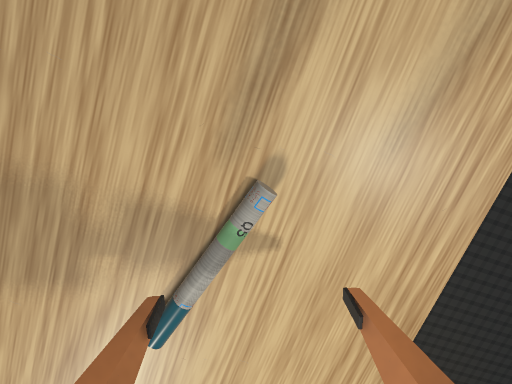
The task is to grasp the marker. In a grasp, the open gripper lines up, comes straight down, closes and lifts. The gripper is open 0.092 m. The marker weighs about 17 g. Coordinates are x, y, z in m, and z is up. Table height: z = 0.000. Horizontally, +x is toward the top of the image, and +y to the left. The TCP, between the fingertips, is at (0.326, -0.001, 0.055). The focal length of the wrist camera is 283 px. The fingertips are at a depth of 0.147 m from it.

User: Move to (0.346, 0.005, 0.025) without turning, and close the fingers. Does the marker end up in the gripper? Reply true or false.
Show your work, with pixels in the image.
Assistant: Open fingertips: (166, 240) and (320, 234)
Their height above the table: 0.025 m
Way in: clear.
Between the pads: nothing. They close 0.009 m short of it.
Answer: false

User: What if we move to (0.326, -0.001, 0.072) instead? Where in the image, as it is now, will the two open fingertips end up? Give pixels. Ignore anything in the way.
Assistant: (154, 324) and (354, 315)

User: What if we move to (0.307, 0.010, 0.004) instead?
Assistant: (171, 277) and (301, 272)

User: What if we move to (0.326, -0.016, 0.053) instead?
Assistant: (195, 298) and (370, 290)

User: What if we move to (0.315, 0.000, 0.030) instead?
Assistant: (176, 290) and (325, 284)

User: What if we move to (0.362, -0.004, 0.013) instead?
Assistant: (183, 207) and (330, 202)

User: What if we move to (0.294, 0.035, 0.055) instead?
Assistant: (103, 352) and (273, 344)

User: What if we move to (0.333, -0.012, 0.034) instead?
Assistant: (193, 267) and (350, 261)

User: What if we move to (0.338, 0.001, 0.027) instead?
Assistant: (173, 254) and (326, 248)
